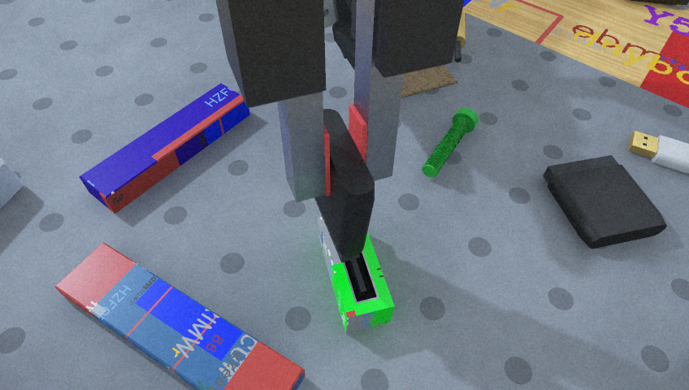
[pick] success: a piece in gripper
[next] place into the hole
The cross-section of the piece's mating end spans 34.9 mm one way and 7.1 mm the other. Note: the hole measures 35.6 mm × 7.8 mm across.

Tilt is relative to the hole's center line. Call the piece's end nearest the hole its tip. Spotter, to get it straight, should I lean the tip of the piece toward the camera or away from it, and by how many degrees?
Toward the camera, 2°
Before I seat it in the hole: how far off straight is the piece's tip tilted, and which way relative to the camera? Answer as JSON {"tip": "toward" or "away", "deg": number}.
{"tip": "away", "deg": 2}
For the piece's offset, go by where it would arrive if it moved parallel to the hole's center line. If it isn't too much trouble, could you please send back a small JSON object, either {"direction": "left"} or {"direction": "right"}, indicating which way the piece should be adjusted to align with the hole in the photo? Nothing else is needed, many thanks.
{"direction": "right"}
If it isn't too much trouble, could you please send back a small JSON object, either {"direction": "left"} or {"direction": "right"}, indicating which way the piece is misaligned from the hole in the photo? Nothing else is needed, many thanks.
{"direction": "left"}
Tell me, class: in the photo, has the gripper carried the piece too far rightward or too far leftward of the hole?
It has carried it too far leftward.
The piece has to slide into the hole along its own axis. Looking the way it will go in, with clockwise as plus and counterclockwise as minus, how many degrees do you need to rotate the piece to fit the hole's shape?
+6°
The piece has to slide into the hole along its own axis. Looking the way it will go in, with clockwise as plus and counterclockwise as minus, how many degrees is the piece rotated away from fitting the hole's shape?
-6°
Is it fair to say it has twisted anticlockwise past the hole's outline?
Yes
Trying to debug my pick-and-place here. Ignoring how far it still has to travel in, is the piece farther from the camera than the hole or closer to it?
Farther
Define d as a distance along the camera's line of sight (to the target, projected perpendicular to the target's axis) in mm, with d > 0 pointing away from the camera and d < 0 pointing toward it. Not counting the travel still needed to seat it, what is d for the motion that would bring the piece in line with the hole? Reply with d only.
-9.8
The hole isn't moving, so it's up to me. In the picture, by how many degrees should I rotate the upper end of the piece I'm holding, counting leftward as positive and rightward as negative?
3°
